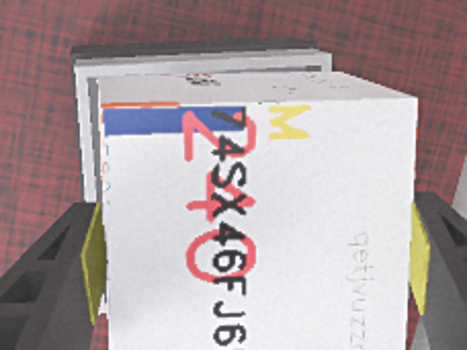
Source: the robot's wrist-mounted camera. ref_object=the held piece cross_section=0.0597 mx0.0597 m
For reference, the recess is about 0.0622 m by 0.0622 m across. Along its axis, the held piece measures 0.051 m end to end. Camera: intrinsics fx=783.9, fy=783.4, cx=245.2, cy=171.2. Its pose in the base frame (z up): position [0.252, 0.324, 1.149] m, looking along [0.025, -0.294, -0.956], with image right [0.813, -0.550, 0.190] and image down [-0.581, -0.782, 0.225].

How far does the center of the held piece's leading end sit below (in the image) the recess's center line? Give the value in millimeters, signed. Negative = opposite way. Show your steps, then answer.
Leading end at [221, 190], recess at [212, 185]
Gap along the axis ≈ 14.0 mm
Pushed straight in, it lands at [213, 178]
Its miss has a component of 7.4 px up in the image
Scale that way ≈ 3.57 px/mm
Offset = 7.4 / 3.57 = 2.1 mm
Answer: -2.1

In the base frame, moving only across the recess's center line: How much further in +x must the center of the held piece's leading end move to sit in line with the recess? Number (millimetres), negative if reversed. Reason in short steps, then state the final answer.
Move right ≈ -0.3 mm, along [0.83, -0.56, 0.00]
Move down in the image ≈ 2.1 mm, along [-0.56, -0.83, 0.00]
x: -0.3 × 0.83 + 2.1 × -0.56 = -1.4 mm
Answer: -1.4

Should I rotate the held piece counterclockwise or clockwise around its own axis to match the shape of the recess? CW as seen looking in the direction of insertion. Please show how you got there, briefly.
Across its leading end, its midline runs from [102, 196] to [334, 185]
Matched to the recess, that would run from [102, 200] to [334, 182]
So it's rolled about 2° clockwise
Answer: counterclockwise

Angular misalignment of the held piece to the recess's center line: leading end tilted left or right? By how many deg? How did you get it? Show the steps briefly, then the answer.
Leading end at [221, 190]
50 mm back along its center line: [263, 255]
If it were straight, that would be at [263, 255]
The difference has a component of 0.0 px left
At about 5.07 px/mm, that's 0.0 / 5.07 = 0.0 mm
Its back end leans asin(0.0 / 50) = 0° that way
Answer: 0°

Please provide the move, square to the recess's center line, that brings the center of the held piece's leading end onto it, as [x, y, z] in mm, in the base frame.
[-1.4, -1.5, 0.0]

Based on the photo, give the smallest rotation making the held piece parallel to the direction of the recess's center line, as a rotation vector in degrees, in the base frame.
[0, 0, 0]
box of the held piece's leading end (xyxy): [97, 71, 337, 309]
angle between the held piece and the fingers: 18°
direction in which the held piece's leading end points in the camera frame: [-0.19, -0.22, 0.96]
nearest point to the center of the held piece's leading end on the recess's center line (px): [220, 198]
